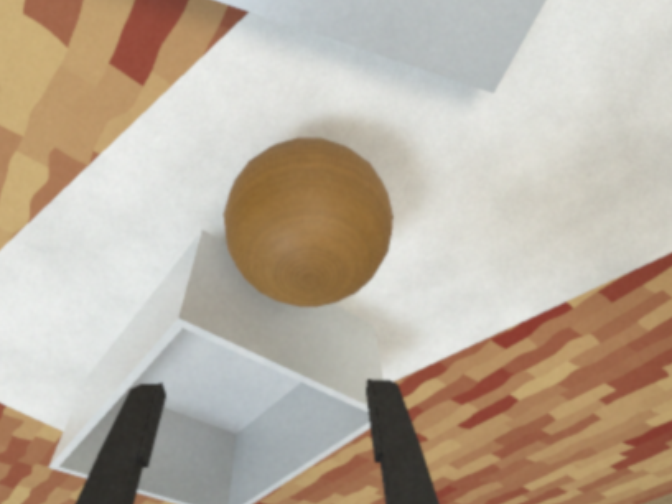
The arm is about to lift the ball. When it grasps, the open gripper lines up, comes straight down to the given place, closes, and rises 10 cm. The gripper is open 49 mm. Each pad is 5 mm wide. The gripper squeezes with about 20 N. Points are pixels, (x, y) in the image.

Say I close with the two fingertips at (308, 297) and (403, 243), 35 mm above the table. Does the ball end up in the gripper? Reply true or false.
false
